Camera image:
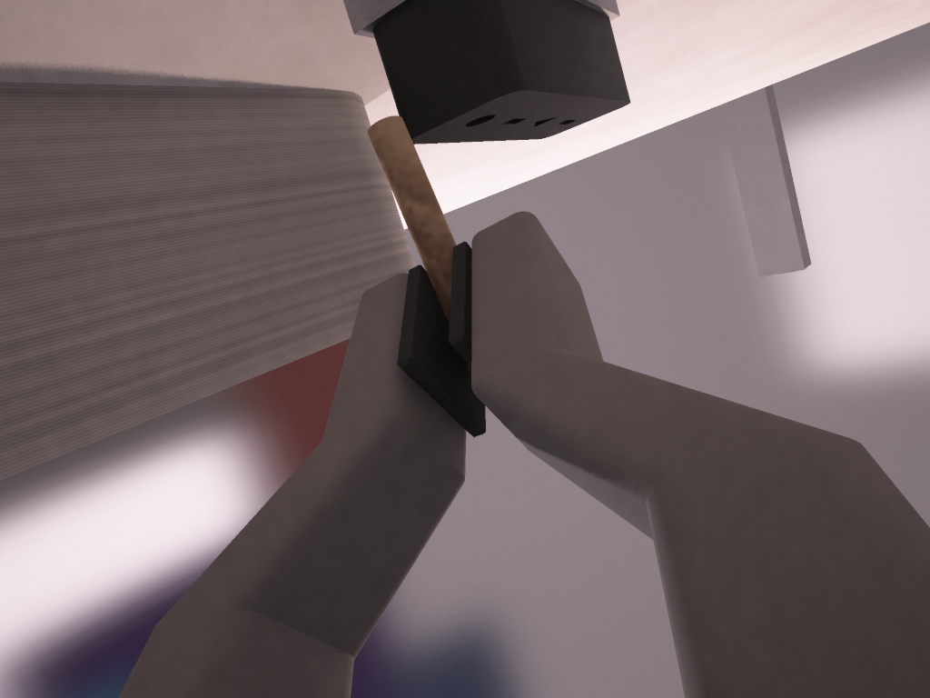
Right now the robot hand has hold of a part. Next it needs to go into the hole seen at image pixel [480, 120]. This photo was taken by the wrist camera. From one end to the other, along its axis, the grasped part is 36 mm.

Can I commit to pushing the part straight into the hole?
Not yet. Tilt the part's rear end 6 degrees to the left and 9 degrees further from the camera, pivoting on its tip. Move the part 14.4 mm to the right and 26.1 mm further from the camera. Then push it straight in.
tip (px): (385, 126)
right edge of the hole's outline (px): (495, 115)
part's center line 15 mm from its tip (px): (427, 226)
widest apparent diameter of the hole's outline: 32 px
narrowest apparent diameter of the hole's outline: 6 px
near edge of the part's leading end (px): (380, 119)
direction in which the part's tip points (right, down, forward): [-0.39, -0.92, 0.01]
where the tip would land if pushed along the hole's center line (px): (381, 115)
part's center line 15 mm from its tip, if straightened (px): (418, 232)
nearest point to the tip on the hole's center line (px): (482, 129)
